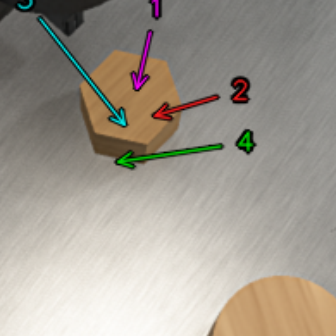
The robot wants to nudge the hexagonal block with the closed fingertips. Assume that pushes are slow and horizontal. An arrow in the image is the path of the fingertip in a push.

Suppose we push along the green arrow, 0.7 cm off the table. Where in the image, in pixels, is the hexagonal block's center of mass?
(129, 107)

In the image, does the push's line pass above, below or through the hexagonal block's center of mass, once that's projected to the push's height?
Below it

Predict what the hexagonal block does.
It slides, and turns clockwise by about 30° (seen from above).
